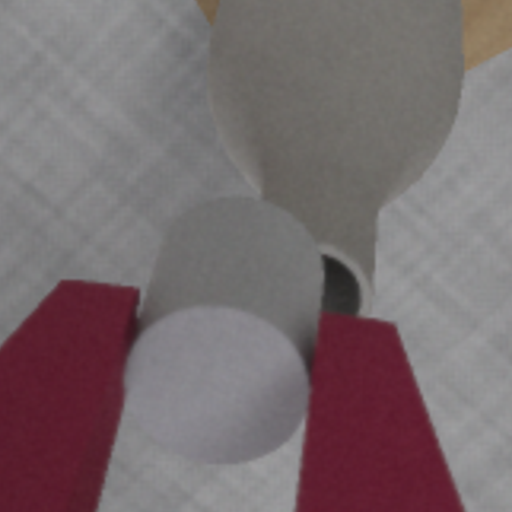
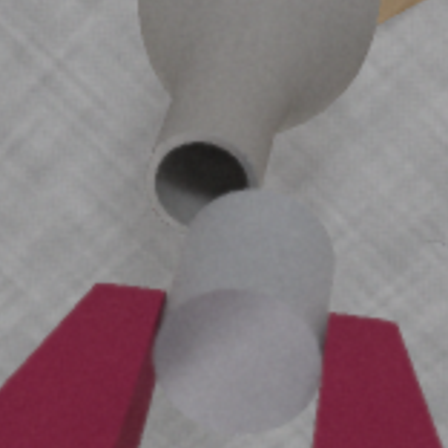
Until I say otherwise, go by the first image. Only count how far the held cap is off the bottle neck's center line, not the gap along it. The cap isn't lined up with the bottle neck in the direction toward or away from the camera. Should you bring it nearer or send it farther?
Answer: Farther
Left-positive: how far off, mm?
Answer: 6 mm
